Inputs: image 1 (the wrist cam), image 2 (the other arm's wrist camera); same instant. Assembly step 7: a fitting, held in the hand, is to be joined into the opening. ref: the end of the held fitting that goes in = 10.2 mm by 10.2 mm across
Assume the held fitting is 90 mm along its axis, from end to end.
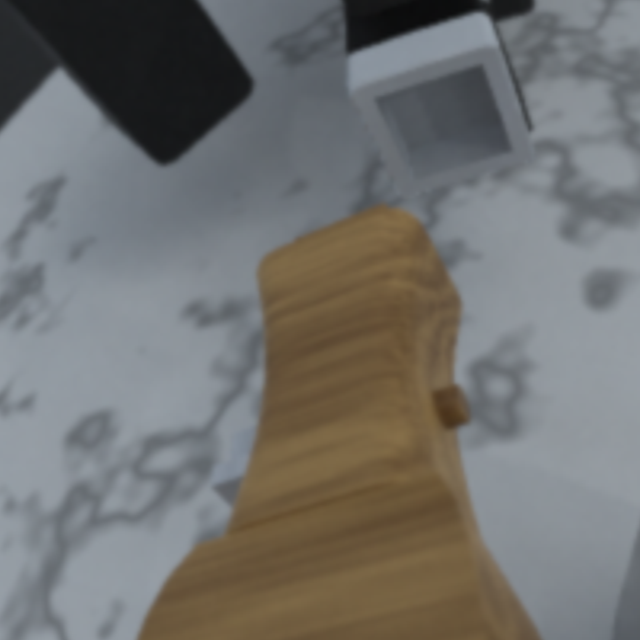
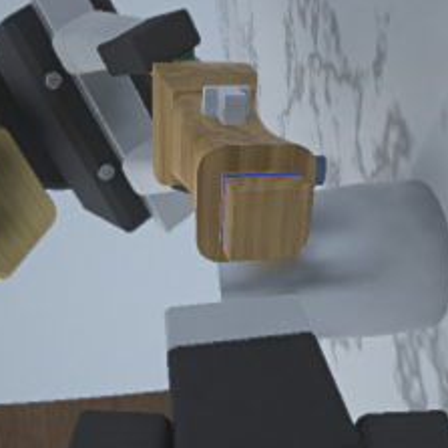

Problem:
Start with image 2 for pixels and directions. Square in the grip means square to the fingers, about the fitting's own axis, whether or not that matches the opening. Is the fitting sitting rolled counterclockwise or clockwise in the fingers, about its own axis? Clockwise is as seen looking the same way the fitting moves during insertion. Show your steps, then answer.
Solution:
Across its tip, its midline runs from [232, 227] to [304, 223]
Square in the fingers, that would run from [235, 242] to [302, 208]
So it's rolled about 26° counterclockwise
So: counterclockwise
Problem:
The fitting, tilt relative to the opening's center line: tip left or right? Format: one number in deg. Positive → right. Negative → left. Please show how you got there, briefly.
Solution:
Tip at [269, 225]
50 mm back along its center line: [203, 123]
If it were straight, that would be at [222, 122]
The difference has a component of 18.5 px left
At about 4.75 px/mm, that's 18.5 / 4.75 = 3.9 mm
Its back end leans asin(3.9 / 50) = 4° that way, so its tip points right
So: +4
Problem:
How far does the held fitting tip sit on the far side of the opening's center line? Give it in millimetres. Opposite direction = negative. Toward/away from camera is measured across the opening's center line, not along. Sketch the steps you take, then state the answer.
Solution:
Image 2: tip at [269, 225], opening at [234, 352]
Image 1: tip at [361, 254], opening at [445, 124]
Let g be the gap along the axis, d the offset away from image 2's camera, and s the offset to the right in image 2
s ≈ 9.1 mm
In image 2 it looks 14.7 mm out along the axis: 0.65 g - 0.76 d + 0.08 s = 14.7
In image 1 it looks -11.3 mm across the axis (right is positive): 1.0 d - 0.1 s = -11.3
Solving: g = 9.3 mm, d = -10.4 mm
So: -10.4
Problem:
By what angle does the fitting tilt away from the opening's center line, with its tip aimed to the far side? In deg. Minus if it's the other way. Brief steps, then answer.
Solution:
Tip at [269, 225]
50 mm back along its center line: [203, 123]
If it were straight, that would be at [222, 122]
The difference has a component of 5.1 px to the near side
At about 4.51 px/mm, that's 5.1 / 4.51 = 1.1 mm
Its back end leans asin(1.1 / 50) = 1° that way, so its tip points to the far side
So: +1
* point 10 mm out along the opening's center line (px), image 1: [456, 177]
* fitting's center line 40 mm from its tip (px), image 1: [360, 578]
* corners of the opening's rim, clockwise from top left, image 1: [373, 98], [482, 63], [513, 151], [412, 181]
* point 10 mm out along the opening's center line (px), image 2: [223, 307]
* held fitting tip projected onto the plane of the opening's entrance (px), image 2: [285, 261]
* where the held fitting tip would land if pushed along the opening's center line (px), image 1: [358, 202]
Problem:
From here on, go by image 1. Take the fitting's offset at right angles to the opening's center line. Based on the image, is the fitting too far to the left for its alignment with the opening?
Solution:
Yes
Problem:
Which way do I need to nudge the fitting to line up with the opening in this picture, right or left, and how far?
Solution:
Right, 10.4 mm
